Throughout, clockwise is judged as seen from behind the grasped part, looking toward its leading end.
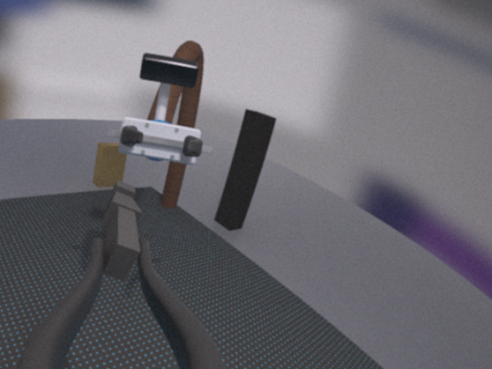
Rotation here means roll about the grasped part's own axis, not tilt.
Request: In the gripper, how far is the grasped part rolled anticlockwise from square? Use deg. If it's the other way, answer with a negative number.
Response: -24
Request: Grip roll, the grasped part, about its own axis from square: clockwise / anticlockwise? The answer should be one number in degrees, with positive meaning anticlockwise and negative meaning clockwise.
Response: -24
